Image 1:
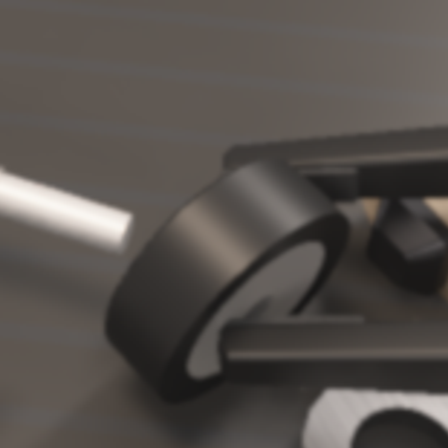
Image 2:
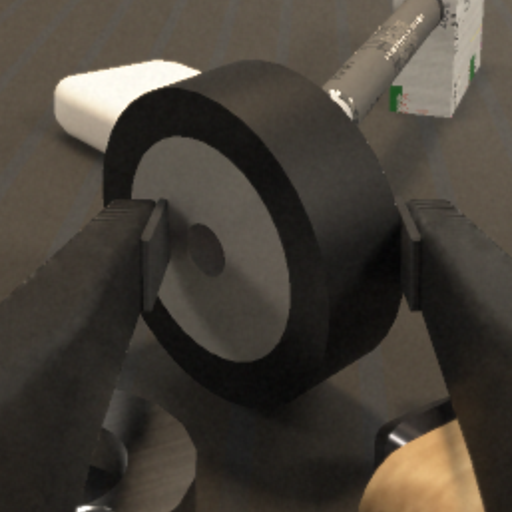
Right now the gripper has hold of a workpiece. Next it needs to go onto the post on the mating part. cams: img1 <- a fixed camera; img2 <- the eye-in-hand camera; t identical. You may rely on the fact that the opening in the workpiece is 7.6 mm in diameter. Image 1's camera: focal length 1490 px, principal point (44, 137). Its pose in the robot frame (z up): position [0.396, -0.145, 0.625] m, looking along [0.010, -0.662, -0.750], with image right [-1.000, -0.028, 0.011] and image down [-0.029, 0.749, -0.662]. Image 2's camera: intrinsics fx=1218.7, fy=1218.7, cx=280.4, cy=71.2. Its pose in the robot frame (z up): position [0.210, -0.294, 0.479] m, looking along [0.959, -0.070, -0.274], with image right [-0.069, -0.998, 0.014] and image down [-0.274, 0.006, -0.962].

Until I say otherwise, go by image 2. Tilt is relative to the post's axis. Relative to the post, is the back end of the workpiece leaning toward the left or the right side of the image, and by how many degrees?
Toward the left side, 28 degrees

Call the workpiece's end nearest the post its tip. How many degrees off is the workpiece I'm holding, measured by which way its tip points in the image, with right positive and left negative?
28°

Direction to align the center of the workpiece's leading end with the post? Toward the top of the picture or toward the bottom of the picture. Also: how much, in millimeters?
up, 2.4 mm

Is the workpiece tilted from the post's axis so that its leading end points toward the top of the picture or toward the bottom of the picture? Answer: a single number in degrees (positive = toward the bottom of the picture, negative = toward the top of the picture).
-4

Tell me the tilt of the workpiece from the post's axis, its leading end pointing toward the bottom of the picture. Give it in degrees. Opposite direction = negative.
-4

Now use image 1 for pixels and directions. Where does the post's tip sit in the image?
(126, 235)

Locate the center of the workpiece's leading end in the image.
(197, 252)

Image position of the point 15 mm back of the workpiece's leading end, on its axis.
(255, 309)

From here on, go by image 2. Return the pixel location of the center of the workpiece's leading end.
(285, 212)

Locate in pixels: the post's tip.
(289, 164)

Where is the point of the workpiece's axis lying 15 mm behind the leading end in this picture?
(207, 249)

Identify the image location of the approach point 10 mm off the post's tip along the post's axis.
(270, 187)

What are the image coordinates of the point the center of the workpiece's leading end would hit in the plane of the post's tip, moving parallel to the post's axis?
(309, 181)

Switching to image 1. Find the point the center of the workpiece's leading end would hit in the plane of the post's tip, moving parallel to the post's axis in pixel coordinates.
(131, 230)
